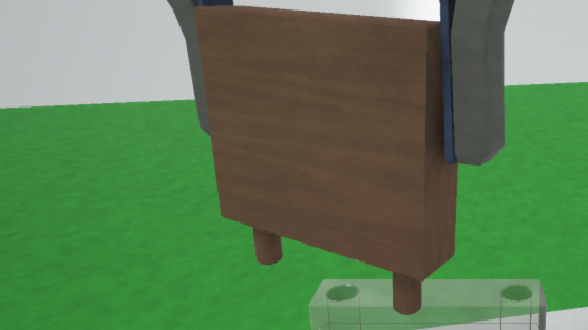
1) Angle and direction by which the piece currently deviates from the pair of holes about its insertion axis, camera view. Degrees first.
27° clockwise

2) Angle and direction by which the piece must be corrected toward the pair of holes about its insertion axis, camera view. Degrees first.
27° counterclockwise

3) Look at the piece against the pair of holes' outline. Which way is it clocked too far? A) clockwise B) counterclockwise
A

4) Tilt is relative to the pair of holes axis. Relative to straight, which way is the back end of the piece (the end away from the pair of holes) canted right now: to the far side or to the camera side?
Camera side

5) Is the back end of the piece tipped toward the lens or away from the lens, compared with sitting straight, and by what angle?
Toward the lens, 3°

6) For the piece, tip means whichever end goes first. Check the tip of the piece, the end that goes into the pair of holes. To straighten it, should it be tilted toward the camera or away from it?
Toward the camera

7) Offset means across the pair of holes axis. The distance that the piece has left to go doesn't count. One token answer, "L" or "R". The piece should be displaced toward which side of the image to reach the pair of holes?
R

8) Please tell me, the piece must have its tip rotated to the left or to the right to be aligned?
To the right.

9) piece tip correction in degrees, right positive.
2

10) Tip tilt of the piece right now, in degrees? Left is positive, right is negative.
+2°
